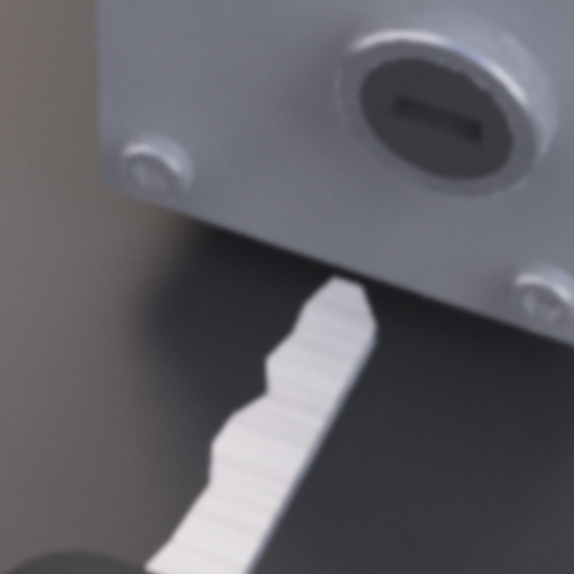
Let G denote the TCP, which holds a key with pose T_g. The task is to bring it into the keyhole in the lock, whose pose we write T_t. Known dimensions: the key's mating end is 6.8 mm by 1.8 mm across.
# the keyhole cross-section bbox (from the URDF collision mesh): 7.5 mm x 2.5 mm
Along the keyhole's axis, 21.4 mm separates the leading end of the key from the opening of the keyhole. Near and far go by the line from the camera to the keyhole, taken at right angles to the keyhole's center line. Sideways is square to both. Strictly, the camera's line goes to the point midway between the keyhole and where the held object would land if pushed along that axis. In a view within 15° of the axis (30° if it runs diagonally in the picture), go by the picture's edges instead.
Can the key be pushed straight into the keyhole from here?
Not yet. Shift the key 3.6 mm away from the camera. Then push it straight in.
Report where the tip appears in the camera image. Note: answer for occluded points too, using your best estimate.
[347, 291]
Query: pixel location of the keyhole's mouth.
[436, 119]
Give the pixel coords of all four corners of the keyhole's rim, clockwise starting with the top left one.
[392, 92], [482, 122], [480, 145], [390, 115]
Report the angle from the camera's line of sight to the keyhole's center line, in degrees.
50.0°
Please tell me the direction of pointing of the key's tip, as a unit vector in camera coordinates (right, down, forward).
[0.36, -0.64, 0.68]
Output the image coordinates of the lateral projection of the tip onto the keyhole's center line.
[328, 314]
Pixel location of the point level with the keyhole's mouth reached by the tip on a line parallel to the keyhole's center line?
[455, 94]
